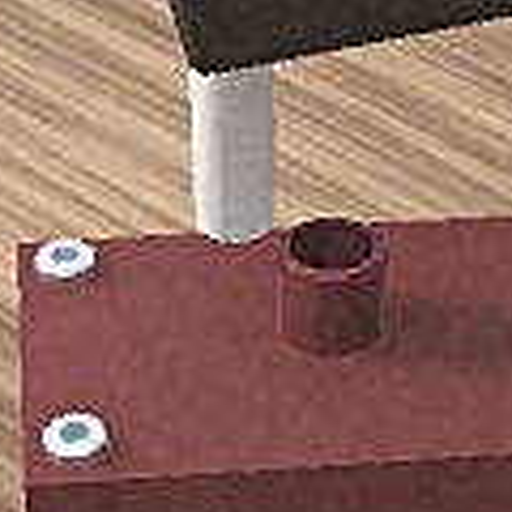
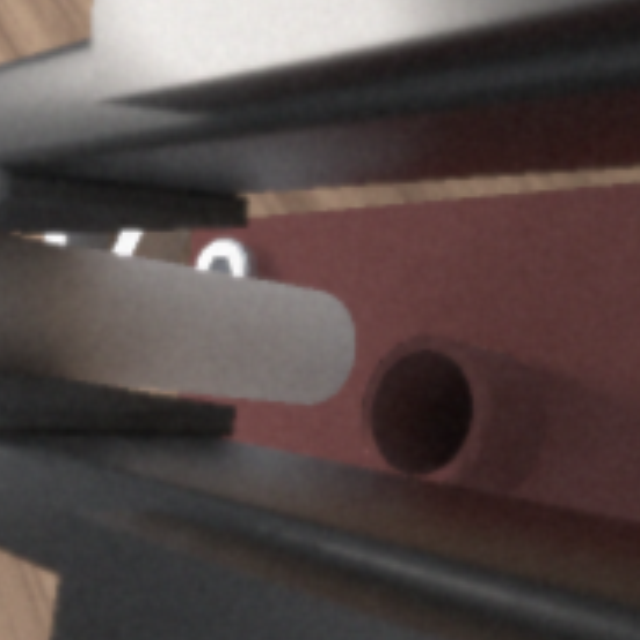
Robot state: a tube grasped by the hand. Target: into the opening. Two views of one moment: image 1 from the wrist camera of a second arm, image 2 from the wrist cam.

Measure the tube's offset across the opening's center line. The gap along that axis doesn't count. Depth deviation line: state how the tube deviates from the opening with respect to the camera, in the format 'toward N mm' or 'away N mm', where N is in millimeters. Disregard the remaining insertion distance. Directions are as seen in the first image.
away 3.5 mm
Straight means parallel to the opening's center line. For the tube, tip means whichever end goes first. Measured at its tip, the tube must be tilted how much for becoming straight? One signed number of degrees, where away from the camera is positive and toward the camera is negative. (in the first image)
-4°
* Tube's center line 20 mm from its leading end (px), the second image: [140, 323]
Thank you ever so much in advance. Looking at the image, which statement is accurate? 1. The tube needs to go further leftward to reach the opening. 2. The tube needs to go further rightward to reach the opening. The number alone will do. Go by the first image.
2
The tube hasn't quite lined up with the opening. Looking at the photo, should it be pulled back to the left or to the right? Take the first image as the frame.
It should be pulled back to the right.
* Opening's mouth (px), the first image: [331, 245]
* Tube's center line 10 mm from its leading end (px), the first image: [233, 143]
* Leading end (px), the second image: [311, 347]
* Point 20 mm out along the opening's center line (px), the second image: [266, 378]
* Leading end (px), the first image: [235, 216]
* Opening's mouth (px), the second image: [420, 412]
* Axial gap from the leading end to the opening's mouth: 1.3 mm
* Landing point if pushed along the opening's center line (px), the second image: [320, 349]
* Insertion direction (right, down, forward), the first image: [-0.02, 0.81, 0.58]
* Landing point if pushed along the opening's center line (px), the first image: [235, 226]
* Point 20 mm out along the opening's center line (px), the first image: [334, 90]
